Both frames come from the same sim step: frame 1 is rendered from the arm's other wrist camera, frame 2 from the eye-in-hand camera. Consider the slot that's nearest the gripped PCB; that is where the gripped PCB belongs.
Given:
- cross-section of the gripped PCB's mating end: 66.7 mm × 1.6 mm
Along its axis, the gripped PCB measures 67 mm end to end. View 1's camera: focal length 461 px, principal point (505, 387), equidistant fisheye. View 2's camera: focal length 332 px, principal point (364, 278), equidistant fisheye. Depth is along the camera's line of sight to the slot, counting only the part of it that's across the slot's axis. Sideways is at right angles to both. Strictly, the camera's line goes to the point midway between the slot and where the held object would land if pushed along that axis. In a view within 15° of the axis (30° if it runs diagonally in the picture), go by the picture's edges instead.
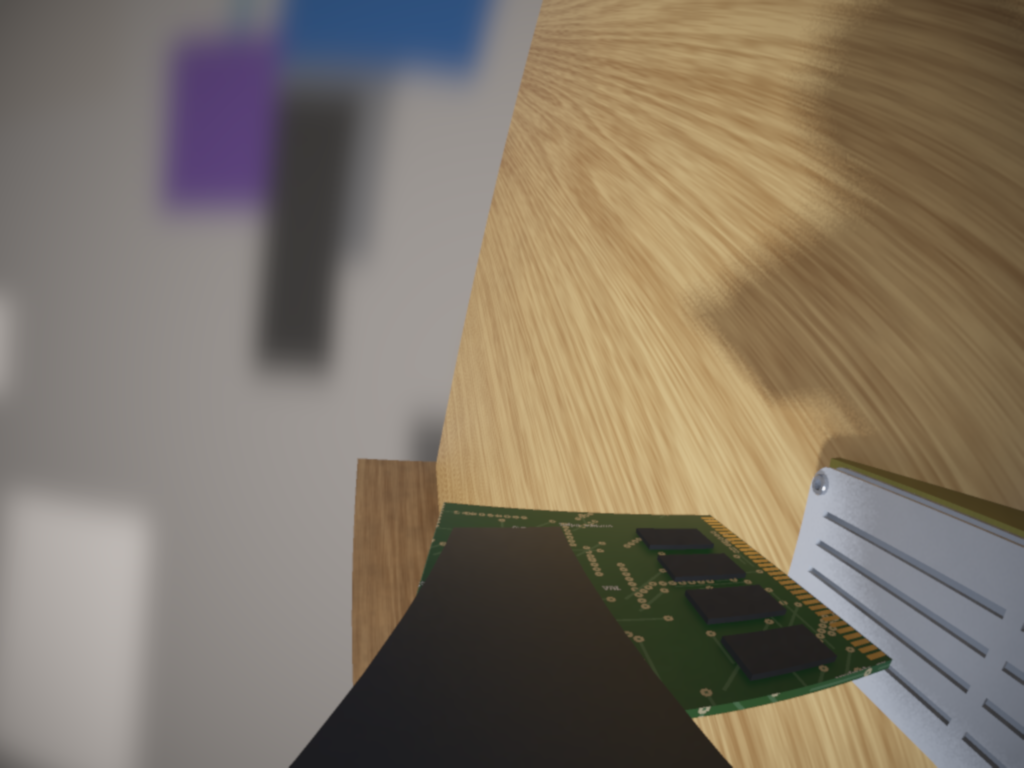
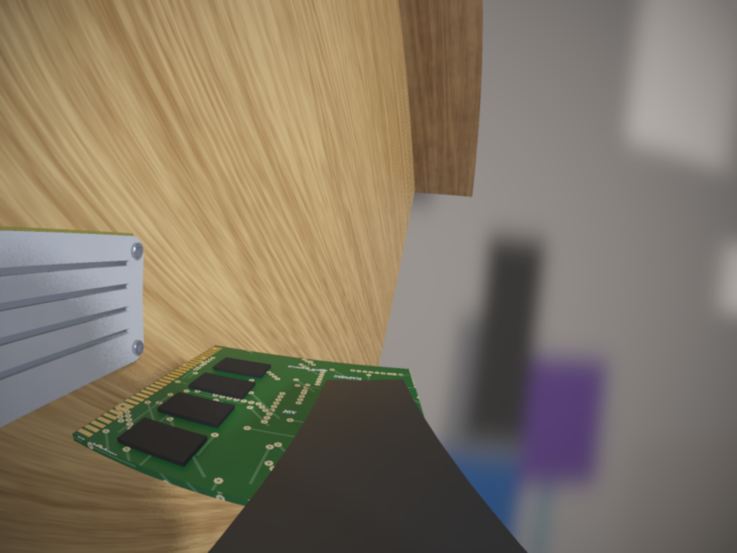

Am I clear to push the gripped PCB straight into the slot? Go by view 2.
Yes. It's lined up and straight, so slide it straight in.
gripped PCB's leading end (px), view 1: (780, 573)
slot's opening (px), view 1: (901, 556)
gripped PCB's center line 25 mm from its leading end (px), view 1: (667, 580)
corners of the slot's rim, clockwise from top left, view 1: (825, 510), (1004, 608), (999, 618), (823, 517)
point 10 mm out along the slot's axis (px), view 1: (876, 560)
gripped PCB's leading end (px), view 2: (161, 380)
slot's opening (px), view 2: (69, 351)
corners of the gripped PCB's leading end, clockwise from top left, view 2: (75, 430), (213, 345), (213, 350), (77, 437)
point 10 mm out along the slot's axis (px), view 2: (88, 358)
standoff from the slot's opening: 39.6 mm
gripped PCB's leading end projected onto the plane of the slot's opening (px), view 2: (68, 352)
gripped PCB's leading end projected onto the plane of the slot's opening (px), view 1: (902, 556)
